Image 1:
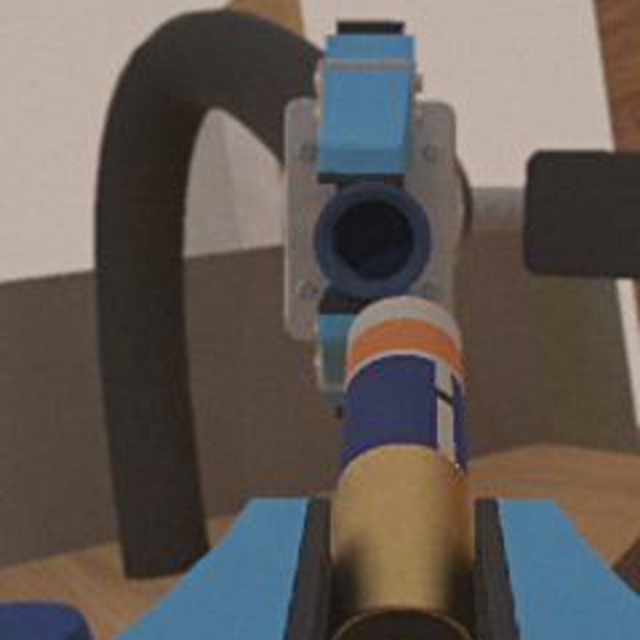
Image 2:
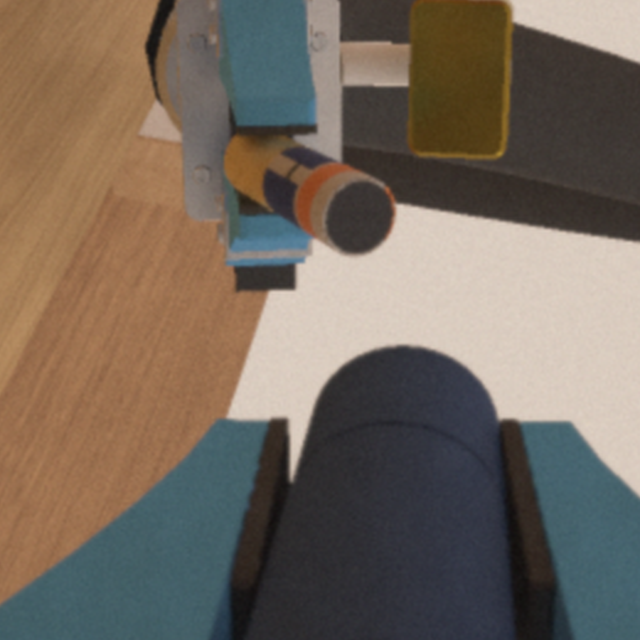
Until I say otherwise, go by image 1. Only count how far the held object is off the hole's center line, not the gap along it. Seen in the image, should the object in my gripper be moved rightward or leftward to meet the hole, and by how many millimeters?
Leftward, 5.8 mm
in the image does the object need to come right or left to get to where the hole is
left
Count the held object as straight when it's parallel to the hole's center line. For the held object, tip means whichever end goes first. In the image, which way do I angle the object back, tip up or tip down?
Tip down
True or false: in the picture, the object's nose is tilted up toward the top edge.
True
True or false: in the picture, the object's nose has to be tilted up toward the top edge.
False
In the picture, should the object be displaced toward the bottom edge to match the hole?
No
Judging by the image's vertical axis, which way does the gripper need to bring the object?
Up
